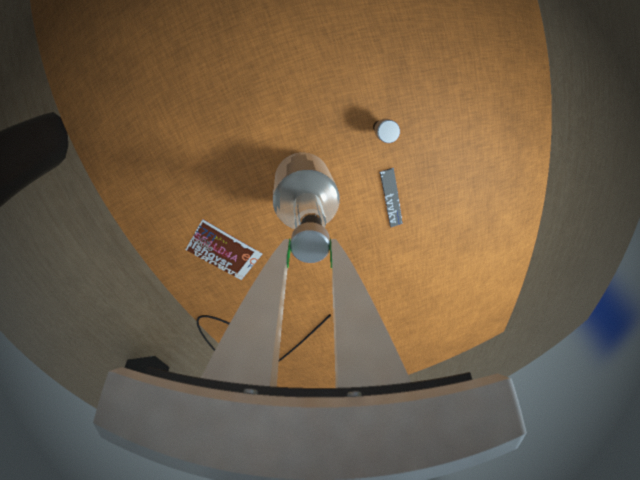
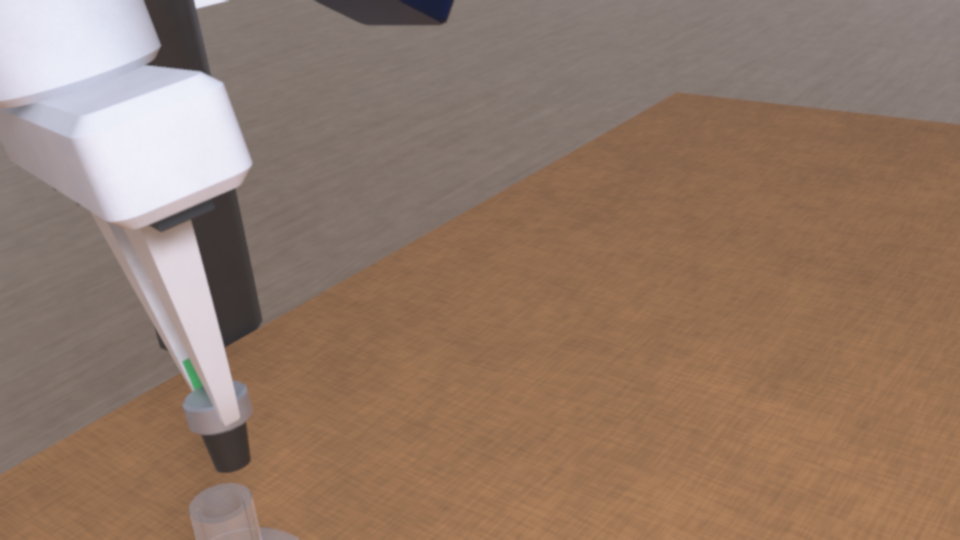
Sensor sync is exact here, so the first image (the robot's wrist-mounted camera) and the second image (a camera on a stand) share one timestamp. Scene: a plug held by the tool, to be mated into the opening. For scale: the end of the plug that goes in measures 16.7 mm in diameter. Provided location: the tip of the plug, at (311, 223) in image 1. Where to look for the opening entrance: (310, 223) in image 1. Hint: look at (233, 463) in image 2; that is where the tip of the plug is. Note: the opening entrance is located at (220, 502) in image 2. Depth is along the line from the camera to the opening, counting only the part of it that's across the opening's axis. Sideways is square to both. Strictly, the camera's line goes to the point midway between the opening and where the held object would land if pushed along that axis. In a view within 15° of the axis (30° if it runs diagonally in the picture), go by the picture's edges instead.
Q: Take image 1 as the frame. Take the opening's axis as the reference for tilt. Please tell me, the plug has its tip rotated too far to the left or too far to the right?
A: Too far to the right.
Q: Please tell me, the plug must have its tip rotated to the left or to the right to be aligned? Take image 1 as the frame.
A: To the left.
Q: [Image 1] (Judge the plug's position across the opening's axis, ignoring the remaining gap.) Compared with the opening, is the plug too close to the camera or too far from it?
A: Too close
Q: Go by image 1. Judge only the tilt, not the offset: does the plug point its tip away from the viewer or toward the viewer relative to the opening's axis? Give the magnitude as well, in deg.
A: away, 1.1°
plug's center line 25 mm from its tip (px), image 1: (310, 244)
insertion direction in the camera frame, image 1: [-0.12, -0.55, 0.82]
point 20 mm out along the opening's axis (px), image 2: (210, 459)
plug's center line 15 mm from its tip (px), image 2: (223, 428)
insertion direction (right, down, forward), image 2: [0.08, 0.90, 0.43]
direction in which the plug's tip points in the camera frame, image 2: [0.15, 0.93, 0.34]
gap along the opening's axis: 14.0 mm
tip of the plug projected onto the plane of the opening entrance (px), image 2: (239, 493)
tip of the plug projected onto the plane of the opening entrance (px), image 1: (309, 213)
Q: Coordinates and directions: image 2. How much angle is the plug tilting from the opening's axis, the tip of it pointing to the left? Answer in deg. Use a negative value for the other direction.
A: -1.7
